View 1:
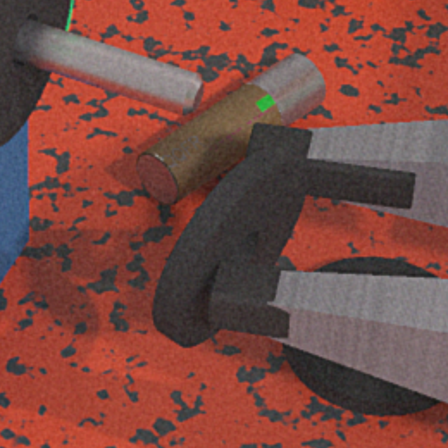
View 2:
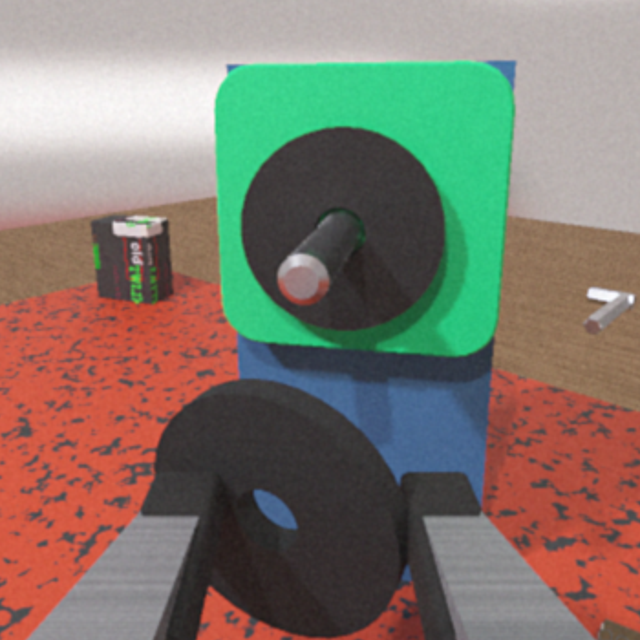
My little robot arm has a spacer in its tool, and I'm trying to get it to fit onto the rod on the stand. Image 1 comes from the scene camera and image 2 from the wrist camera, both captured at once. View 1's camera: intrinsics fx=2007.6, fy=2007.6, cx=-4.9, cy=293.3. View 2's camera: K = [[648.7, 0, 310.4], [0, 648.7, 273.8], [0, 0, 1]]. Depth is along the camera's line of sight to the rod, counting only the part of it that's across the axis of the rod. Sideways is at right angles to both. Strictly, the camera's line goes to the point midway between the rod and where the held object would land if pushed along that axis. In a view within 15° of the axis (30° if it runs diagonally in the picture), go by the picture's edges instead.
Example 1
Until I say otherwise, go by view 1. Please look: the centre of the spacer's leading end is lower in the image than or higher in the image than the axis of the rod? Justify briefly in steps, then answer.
Leading end at (219, 240), rod at (198, 97)
Gap along the axis ≈ 7.1 mm
Pushed straight on, it lands at (185, 228)
Its miss has a component of 128.5 px down in the image
Scale that way ≈ 5.47 px/mm
Offset = 128.5 / 5.47 = 23.5 mm
So: lower

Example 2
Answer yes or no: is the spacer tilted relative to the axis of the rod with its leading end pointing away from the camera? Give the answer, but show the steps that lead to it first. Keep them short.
If it were straight, the spacer would be seen about 78° from end-on
It's seen about 71° from end-on
Its rear end leans 78 - 71 = 7° toward the camera, so its leading end points away from the camera
So: yes

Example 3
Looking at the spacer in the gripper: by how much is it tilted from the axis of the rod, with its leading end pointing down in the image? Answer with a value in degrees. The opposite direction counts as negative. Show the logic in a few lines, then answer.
Leading end at (219, 240)
10 mm back along its center line: (262, 268)
If it were straight, that would be at (269, 258)
The difference has a component of 12.1 px down in the image
At about 5.36 px/mm, that's 12.1 / 5.36 = 2.3 mm
Its rear end leans asin(2.3 / 10) = 13° that way, so its leading end points up in the image
So: -13

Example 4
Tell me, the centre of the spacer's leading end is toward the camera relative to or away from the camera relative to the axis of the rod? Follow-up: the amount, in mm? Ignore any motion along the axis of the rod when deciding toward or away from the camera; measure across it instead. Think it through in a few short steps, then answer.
View 1: leading end at (219, 240), rod at (198, 97)
View 2: leading end at (282, 499), rod at (301, 282)
Let g be the gap along the axis, d the offset away from view 1's camera, and s the offset downward in view 1
s ≈ 23.5 mm
In view 1 it looks 12.4 mm out along the axis: 0.97 g + 0.25 d - 0.01 s = 12.4
In view 2 it looks 18.4 mm across the axis (right is positive): 0.98 d - 0.19 s = 18.4
Solving: g = 7.0 mm, d = 23.3 mm
So: 23.3 mm away

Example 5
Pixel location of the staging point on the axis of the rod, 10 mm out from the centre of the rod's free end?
(251, 114)

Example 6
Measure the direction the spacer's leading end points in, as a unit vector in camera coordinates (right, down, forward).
[-0.75, -0.53, 0.39]

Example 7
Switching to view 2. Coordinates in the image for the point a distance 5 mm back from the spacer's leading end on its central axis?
(266, 519)

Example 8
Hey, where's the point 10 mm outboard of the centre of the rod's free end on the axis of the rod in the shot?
(284, 303)

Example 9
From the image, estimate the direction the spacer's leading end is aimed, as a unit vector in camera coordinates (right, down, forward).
[0.45, -0.31, 0.84]

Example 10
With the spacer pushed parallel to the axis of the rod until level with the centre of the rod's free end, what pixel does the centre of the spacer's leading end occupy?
(293, 473)
